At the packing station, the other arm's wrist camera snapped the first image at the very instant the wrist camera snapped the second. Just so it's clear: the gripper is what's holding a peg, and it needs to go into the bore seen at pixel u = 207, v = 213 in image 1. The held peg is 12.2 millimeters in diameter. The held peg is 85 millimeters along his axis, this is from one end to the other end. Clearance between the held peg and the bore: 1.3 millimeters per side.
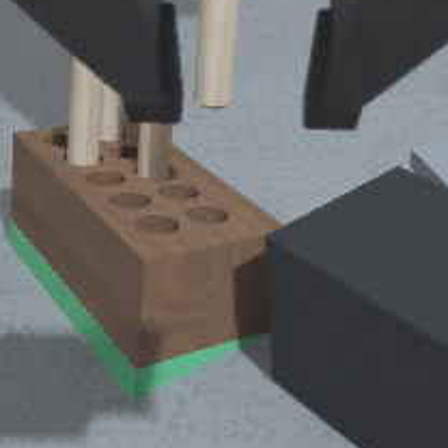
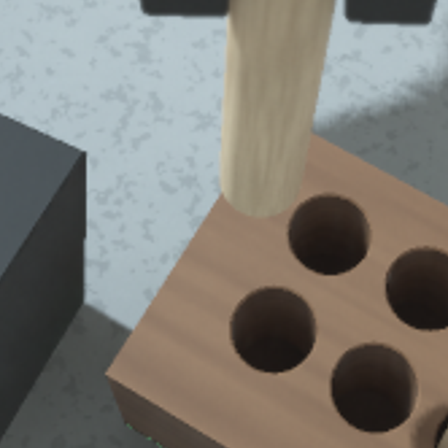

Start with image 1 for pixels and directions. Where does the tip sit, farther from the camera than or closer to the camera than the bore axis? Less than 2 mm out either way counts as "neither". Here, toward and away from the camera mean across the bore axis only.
Closer

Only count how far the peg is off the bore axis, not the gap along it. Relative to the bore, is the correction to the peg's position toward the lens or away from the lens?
Away from the lens

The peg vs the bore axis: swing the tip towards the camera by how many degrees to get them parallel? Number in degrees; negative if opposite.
-1

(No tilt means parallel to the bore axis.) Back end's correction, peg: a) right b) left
a

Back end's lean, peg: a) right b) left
b

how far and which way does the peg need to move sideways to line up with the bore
2 mm right

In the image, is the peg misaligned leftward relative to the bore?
Yes
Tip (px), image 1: (212, 104)
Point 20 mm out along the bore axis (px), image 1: (213, 160)
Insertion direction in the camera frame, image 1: [-0.12, 0.94, 0.31]
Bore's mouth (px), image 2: (274, 329)
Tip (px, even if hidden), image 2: (260, 181)
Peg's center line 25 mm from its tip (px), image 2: (268, 111)
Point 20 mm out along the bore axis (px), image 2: (275, 295)
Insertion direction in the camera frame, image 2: [-0.03, 0.49, 0.87]
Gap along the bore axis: 43 mm
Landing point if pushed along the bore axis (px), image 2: (259, 271)
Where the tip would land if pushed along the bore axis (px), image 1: (199, 226)

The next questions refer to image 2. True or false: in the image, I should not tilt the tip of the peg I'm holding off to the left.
True

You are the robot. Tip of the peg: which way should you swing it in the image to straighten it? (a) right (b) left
a
